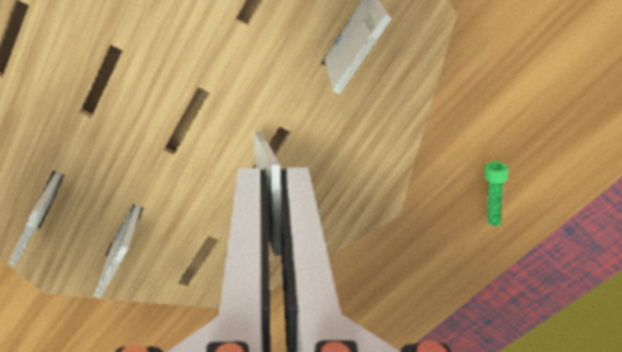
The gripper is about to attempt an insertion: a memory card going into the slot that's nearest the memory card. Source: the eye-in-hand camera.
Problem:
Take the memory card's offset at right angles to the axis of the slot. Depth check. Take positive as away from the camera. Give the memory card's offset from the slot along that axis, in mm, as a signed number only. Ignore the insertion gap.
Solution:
-4.1

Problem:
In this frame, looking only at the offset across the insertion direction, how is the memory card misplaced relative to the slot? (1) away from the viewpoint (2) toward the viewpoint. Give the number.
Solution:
2

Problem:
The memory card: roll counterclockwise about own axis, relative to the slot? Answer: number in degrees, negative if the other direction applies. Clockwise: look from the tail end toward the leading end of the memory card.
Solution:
+29.8

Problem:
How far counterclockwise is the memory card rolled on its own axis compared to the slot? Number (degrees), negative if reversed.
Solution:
+29.8

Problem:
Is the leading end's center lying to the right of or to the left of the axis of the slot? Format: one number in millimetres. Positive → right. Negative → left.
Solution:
-2.1

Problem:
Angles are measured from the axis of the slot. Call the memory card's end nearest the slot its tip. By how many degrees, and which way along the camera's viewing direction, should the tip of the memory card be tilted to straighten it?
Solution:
14.7° toward the camera

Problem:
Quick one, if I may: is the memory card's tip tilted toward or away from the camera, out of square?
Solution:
Away

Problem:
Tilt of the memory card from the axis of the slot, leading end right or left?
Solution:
Left

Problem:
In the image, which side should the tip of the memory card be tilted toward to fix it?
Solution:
Right

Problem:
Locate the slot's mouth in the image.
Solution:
[265, 159]

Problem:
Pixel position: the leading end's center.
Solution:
[258, 168]

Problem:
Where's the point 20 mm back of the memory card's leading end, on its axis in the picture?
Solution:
[269, 193]

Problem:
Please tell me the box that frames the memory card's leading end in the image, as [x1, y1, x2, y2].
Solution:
[253, 130, 263, 205]

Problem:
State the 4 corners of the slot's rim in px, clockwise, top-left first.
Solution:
[279, 127], [290, 132], [251, 190], [241, 185]

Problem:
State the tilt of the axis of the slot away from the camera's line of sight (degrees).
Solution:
33.2

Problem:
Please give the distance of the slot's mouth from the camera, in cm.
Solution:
17.6 cm

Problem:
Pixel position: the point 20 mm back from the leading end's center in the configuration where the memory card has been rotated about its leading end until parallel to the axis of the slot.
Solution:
[258, 210]

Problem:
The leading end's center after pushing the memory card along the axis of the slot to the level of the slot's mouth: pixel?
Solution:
[258, 149]
